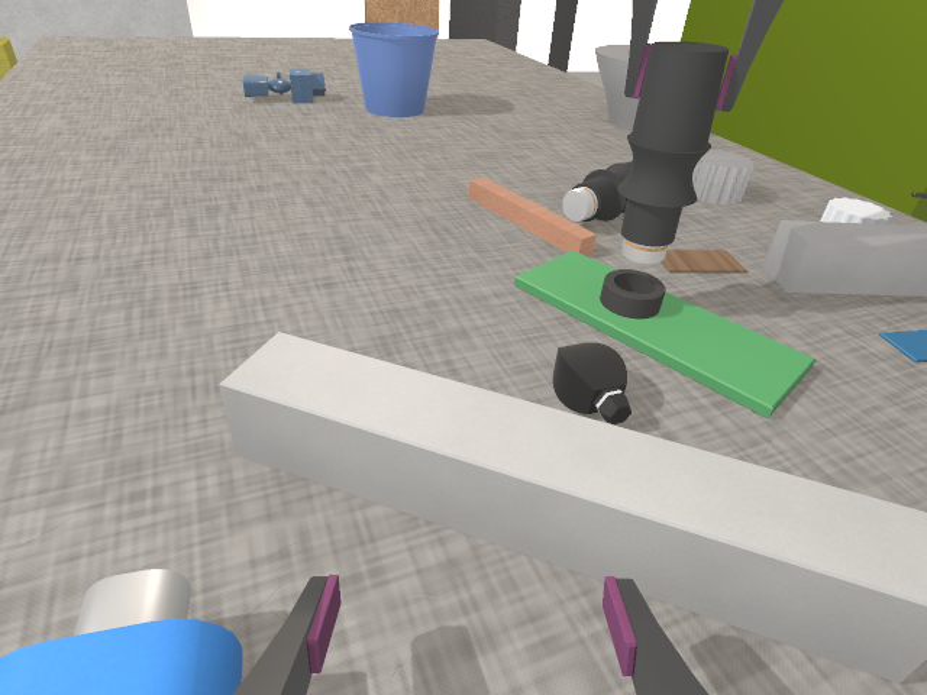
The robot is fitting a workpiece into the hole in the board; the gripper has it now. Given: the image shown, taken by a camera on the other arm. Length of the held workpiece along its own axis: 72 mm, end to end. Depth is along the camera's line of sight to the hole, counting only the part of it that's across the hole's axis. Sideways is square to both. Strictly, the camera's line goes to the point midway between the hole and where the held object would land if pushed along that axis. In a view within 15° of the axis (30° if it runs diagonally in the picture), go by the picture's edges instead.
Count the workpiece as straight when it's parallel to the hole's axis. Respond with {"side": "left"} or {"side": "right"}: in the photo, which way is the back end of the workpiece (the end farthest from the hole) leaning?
{"side": "left"}
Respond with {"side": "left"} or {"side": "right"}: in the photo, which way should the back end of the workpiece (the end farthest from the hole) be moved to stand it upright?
{"side": "right"}
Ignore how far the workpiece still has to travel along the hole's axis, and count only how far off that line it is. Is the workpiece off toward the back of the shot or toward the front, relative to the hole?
Toward the back
